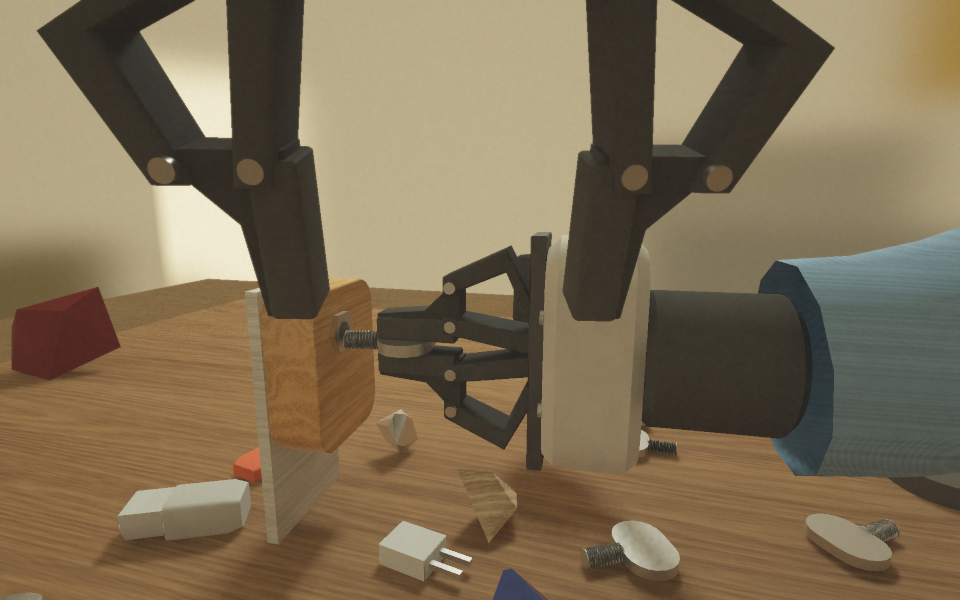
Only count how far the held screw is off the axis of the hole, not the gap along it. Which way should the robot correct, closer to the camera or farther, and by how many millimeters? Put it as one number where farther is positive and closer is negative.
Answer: +1.5 mm

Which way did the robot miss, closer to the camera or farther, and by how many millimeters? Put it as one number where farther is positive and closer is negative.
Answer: -1.5 mm

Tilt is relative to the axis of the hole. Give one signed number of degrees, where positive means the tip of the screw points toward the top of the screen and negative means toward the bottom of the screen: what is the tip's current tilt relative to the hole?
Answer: -2

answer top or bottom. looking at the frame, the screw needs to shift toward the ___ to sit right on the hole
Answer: top

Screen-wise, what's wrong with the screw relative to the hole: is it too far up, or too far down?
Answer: It's too far down on the screen.

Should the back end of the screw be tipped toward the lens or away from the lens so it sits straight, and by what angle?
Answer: Toward the lens, 6°

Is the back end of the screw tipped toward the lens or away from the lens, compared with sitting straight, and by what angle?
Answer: Away from the lens, 6°
